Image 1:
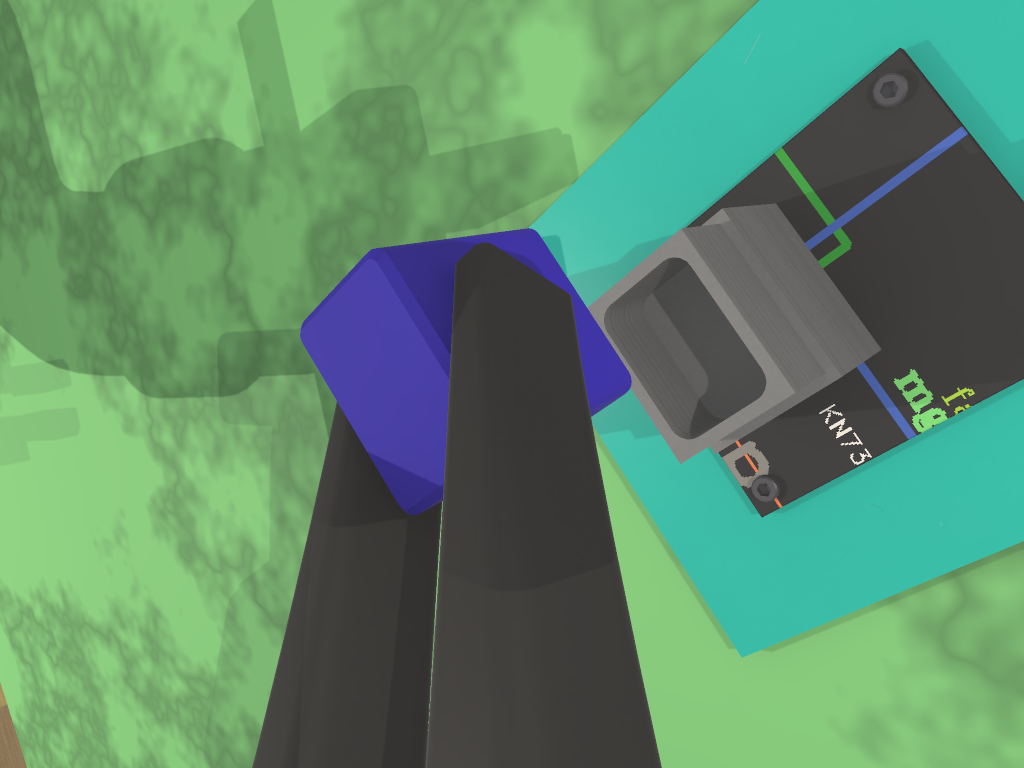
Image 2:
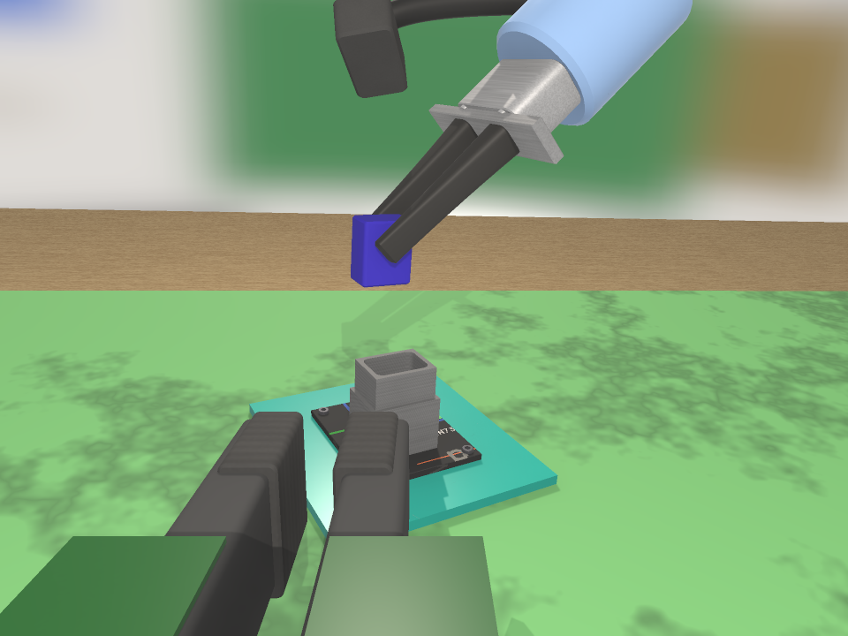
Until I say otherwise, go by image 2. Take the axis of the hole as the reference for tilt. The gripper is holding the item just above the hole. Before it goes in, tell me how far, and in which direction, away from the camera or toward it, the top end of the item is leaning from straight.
2 degrees, away from the camera
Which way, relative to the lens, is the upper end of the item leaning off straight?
Away from the lens
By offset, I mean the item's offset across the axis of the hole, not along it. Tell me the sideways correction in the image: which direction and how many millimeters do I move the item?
Right, 9 mm
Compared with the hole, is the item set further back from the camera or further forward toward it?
Further back
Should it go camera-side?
Yes.
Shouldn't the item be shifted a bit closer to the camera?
Yes
